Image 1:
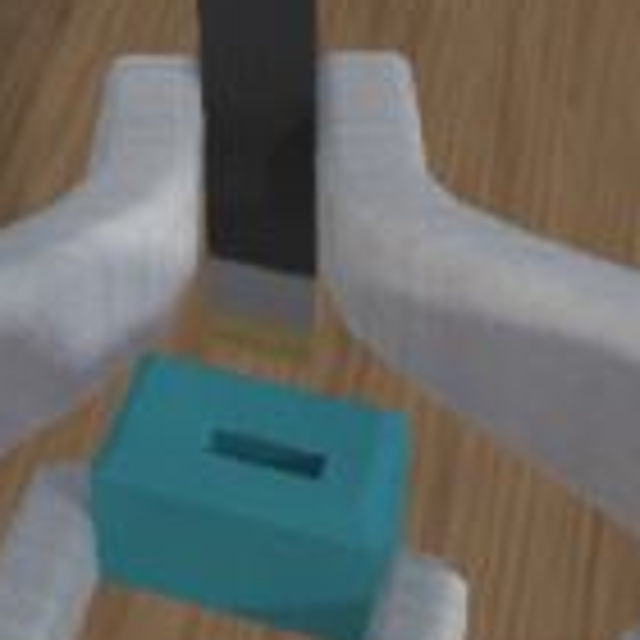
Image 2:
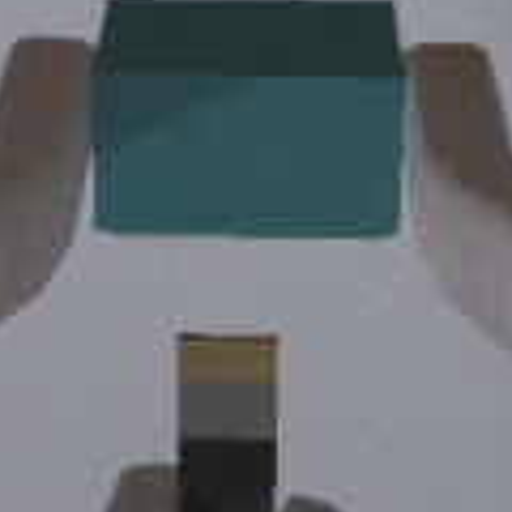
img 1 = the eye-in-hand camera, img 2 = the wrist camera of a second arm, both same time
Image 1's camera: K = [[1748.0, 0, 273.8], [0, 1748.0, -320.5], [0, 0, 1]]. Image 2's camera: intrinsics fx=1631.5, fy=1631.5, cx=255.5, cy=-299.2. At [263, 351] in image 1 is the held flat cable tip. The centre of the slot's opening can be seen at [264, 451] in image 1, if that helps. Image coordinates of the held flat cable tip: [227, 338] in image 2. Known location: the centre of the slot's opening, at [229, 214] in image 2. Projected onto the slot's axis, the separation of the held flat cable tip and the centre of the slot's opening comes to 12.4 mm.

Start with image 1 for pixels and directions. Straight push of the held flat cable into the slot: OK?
Yes. It's lined up and straight, so guide it straight in.
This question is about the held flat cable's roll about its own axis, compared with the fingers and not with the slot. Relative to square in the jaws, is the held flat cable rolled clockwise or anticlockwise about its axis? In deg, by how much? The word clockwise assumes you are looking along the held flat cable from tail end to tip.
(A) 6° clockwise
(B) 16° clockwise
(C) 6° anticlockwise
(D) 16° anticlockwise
B
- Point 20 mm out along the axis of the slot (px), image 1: [261, 286]
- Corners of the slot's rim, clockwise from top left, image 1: [212, 425], [325, 454], [318, 477], [203, 448]
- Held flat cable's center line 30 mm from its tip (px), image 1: [258, 69]
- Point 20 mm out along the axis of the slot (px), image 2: [228, 411]
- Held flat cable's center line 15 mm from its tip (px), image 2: [227, 480]
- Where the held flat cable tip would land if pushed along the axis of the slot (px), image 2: [228, 214]
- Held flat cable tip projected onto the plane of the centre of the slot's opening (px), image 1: [265, 450]
